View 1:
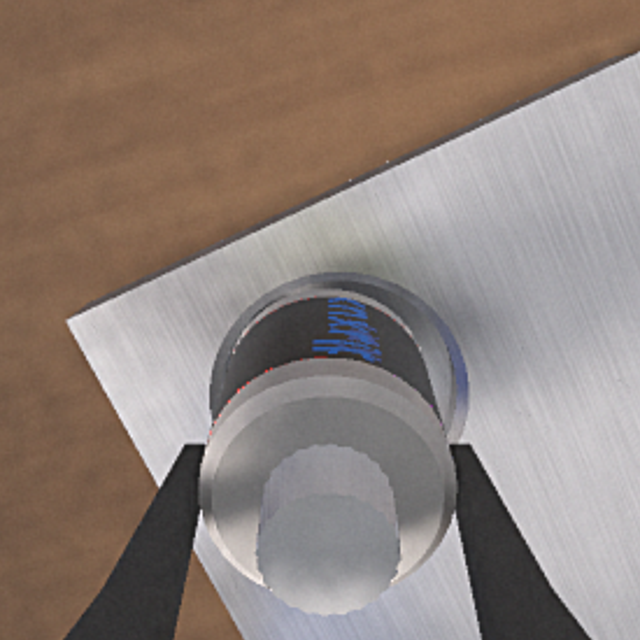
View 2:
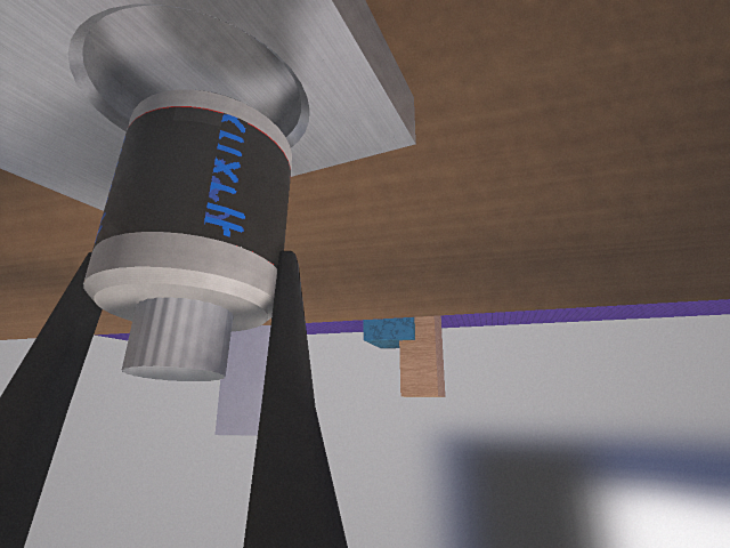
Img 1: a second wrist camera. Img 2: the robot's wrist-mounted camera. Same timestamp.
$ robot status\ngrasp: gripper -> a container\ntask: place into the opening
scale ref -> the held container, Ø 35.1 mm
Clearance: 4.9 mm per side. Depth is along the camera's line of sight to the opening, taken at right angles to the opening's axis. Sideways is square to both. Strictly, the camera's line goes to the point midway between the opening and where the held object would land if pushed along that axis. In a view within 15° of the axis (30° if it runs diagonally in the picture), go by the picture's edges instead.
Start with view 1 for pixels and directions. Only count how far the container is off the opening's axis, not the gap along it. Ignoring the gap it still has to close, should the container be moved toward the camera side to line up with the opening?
No
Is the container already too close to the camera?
Yes
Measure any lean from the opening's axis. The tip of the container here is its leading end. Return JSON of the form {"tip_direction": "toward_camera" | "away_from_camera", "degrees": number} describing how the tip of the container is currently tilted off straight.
{"tip_direction": "toward_camera", "degrees": 5}
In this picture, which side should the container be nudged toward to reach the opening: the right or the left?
It should be nudged toward the right.
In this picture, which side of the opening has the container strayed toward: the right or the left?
It has strayed toward the left.
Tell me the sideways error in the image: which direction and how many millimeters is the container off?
Left, 2.2 mm
